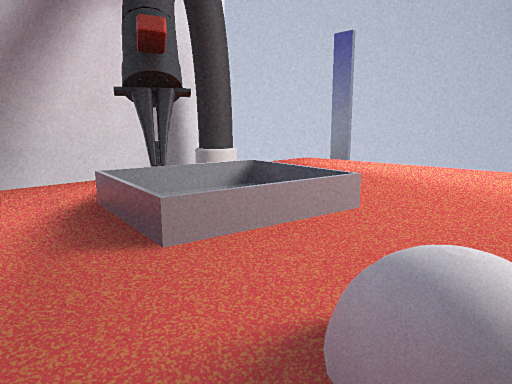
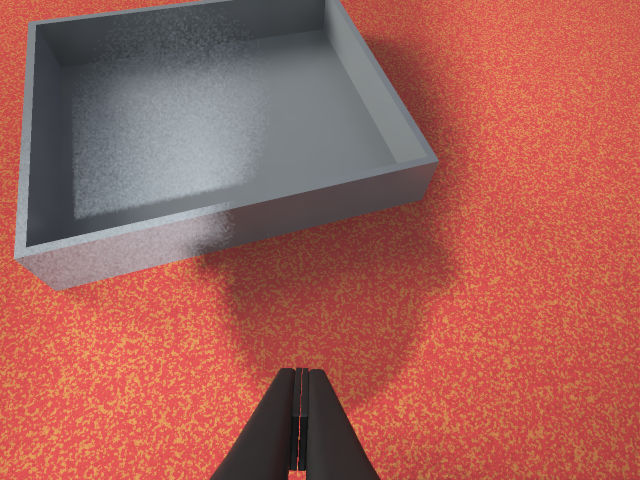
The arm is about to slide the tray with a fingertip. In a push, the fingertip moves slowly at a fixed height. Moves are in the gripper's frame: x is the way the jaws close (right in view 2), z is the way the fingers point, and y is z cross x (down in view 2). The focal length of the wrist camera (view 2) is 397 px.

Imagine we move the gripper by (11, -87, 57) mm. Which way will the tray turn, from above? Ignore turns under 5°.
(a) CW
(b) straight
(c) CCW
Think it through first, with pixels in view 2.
The push goes from (301, 388) to (333, 167).
In view 2, it goes mostly up.
The center of mass is at (221, 117). Projected to the push's height, it's at (218, 103).
The push's line passes right of the center of mass.
Pushing up, right of the center of mass, turns it counterclockwise.
Answer: c
